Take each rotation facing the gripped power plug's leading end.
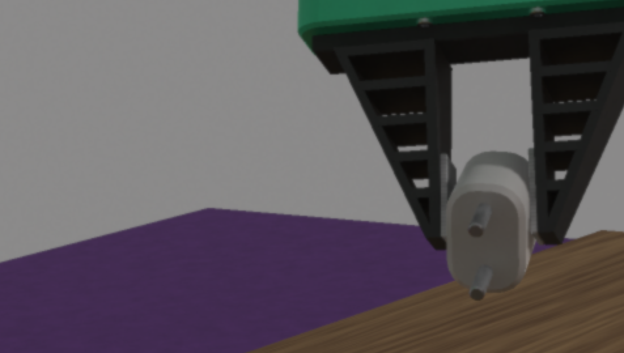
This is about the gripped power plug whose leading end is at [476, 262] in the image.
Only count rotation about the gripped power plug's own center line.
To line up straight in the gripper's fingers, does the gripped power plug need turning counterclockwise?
Yes
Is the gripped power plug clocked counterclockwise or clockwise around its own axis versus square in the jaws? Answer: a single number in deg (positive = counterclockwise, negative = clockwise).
-6.4
